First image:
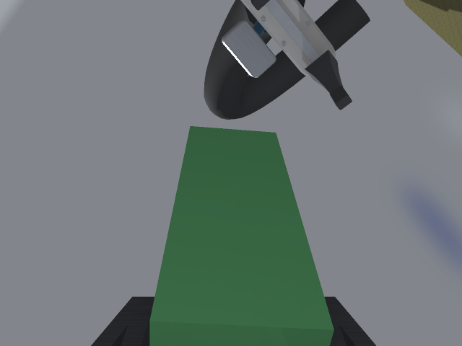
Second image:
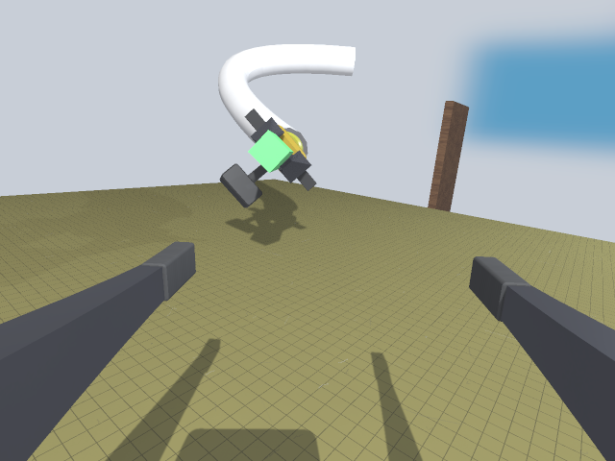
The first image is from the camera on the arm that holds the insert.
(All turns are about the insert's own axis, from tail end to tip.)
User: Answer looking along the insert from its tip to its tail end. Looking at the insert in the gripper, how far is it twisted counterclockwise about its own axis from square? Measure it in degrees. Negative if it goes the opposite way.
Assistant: 5
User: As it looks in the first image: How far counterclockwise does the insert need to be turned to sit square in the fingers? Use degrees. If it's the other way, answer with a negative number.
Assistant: 5
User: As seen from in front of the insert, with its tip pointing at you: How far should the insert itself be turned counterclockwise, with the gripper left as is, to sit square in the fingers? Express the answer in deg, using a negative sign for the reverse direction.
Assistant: -5
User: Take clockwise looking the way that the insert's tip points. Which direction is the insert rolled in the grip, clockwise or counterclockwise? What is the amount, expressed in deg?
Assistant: Clockwise, 5°
